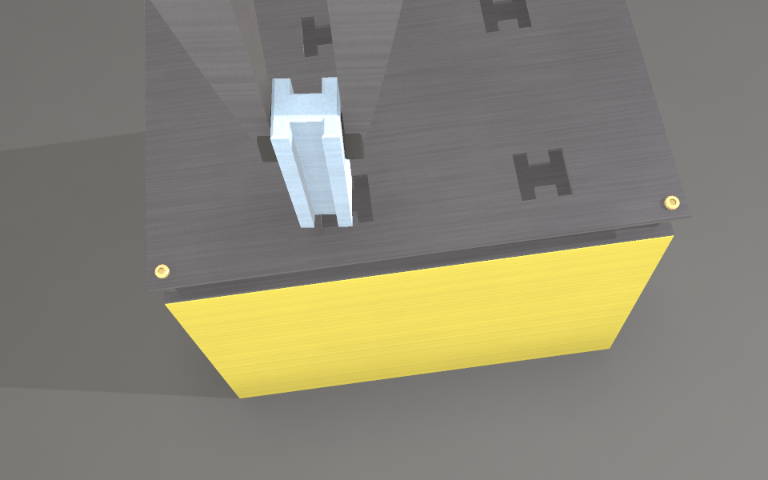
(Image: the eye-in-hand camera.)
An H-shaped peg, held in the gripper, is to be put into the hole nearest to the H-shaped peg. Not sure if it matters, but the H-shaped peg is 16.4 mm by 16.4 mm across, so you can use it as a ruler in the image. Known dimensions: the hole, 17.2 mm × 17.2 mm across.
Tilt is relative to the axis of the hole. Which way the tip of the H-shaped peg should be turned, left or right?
It should be turned to the right.
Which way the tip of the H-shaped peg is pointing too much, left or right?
It points too much to the left.
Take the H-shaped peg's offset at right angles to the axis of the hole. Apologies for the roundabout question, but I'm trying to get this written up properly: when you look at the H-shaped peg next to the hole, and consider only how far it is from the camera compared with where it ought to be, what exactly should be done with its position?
Move it farther from the camera
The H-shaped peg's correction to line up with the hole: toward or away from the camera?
Away
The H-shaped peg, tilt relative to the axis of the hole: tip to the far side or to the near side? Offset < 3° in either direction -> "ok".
ok
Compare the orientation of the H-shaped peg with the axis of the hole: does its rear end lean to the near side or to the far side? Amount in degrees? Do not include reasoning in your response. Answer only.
0.7° to the near side
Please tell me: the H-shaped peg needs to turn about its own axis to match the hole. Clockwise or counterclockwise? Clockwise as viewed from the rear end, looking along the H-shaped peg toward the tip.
Counterclockwise
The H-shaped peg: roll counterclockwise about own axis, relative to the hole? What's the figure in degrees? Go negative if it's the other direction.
-5.9
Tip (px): (326, 204)
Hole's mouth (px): (344, 200)
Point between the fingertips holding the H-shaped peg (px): (313, 150)
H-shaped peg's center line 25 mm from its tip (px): (319, 171)
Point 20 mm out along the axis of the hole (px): (338, 175)
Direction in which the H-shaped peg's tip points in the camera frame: [0.00, 0.33, 0.94]
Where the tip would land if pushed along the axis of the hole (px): (329, 211)
